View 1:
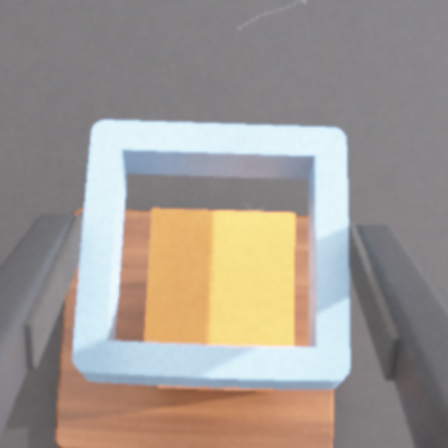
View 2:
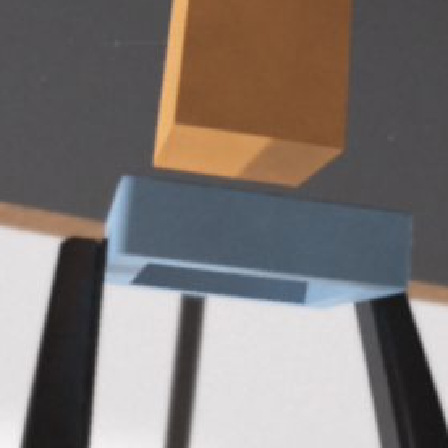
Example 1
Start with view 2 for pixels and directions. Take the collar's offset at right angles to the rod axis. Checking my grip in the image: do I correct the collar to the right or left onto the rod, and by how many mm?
Left, 1.2 mm

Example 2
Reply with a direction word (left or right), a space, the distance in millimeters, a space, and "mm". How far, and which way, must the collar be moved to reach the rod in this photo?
left 1.2 mm
